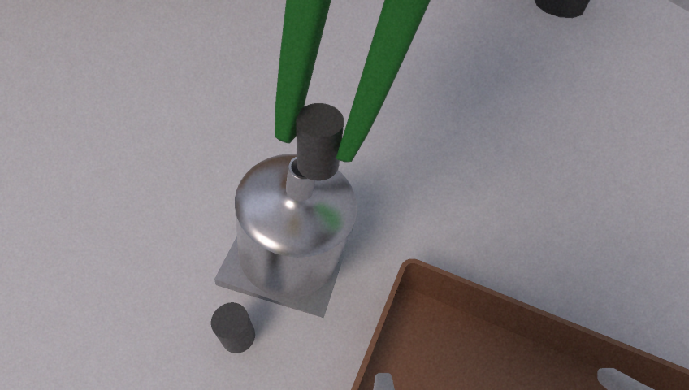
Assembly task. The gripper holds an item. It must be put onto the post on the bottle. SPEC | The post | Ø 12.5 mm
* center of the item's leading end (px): [318, 164]
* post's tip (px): [303, 167]
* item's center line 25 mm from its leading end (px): [320, 119]
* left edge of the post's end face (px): [288, 164]
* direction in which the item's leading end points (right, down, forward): [-0.08, 0.57, 0.82]
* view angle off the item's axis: 39.1°
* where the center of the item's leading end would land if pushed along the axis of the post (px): [316, 173]

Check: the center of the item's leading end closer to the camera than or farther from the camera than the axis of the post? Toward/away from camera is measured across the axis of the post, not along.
closer
